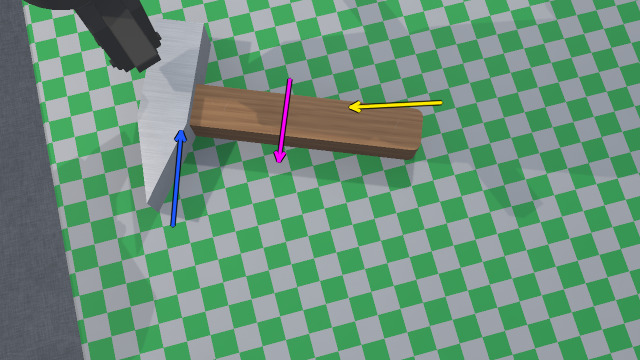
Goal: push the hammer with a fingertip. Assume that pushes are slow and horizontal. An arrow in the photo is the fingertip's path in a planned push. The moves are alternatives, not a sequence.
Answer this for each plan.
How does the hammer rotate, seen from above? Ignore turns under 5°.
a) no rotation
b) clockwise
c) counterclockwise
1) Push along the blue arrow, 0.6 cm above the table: b
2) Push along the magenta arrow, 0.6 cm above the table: b
